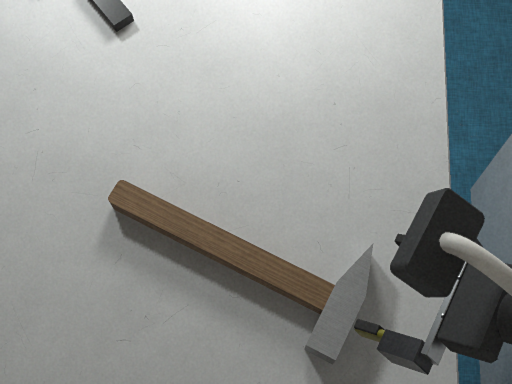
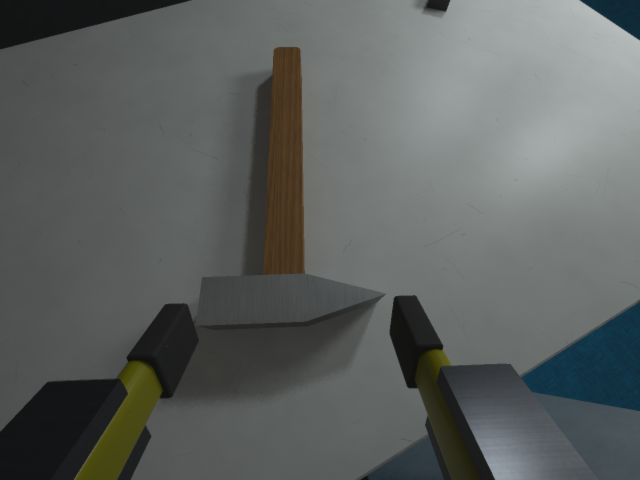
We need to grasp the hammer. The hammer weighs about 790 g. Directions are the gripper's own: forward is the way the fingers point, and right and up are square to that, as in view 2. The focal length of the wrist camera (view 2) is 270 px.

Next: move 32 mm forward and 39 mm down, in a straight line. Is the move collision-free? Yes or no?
Yes

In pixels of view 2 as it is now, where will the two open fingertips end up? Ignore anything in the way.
[233, 332] and [369, 327]

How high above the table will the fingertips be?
46 mm
